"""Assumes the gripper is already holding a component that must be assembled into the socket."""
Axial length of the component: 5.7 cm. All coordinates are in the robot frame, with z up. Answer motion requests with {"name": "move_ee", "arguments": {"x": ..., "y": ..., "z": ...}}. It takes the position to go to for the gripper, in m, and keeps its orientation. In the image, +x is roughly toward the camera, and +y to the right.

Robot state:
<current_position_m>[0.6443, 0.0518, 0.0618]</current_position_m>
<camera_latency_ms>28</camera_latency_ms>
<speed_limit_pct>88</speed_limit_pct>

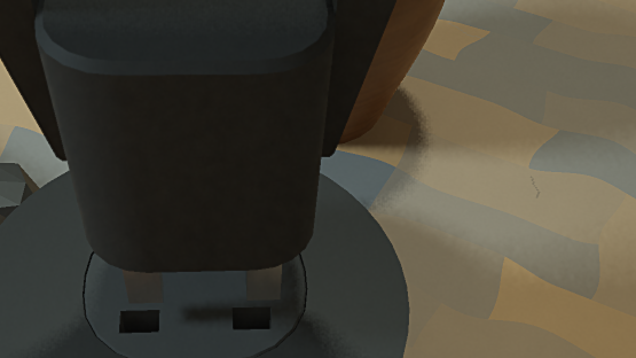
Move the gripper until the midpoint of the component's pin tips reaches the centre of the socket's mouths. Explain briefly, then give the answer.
Now at [0.6443, 0.0518, 0.0618]
Move by [0.0011, -0.0021, -0.0066]
x: 0.6443 + 0.0011 = 0.6454
y: 0.0518 - 0.0021 = 0.0497
z: 0.0618 - 0.0066 = 0.0552
=> {"name": "move_ee", "arguments": {"x": 0.6454, "y": 0.0497, "z": 0.0552}}
